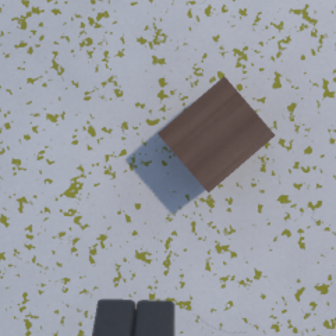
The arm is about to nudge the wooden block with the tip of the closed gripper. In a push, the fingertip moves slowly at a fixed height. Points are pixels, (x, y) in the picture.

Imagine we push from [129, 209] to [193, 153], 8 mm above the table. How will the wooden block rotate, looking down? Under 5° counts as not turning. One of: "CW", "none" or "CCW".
none
